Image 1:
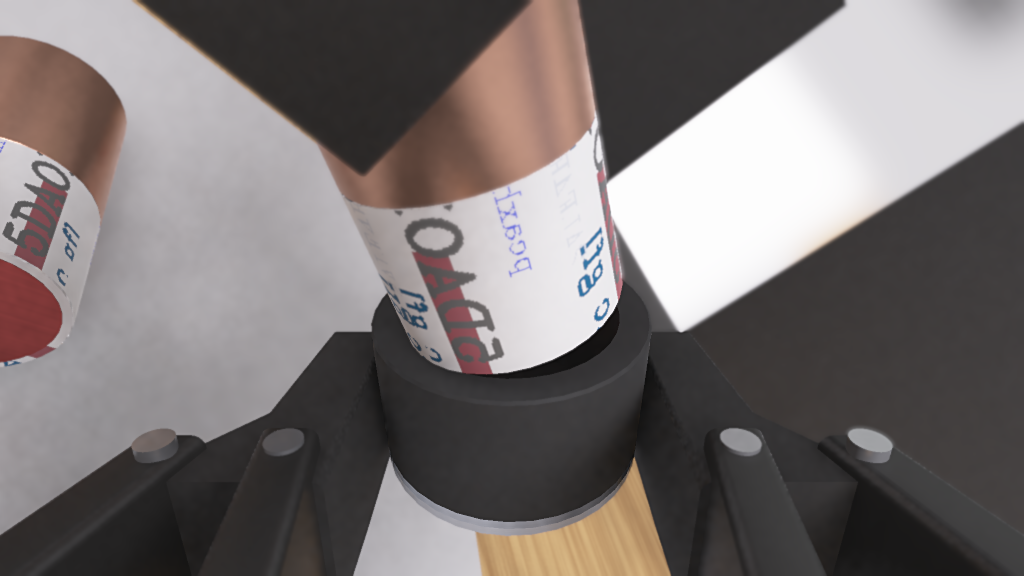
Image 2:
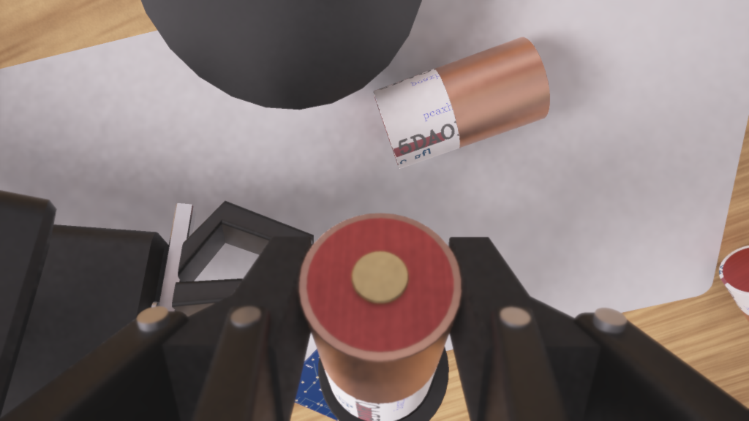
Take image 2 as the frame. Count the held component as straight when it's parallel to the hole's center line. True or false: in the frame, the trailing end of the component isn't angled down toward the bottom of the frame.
True

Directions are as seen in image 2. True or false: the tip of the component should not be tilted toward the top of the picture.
False

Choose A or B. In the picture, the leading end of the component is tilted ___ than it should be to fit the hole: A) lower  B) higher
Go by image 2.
A

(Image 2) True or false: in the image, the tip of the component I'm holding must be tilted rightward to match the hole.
False

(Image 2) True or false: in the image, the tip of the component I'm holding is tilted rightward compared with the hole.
True

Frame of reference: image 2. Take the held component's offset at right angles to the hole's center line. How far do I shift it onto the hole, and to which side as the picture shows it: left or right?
2.1 mm to the right
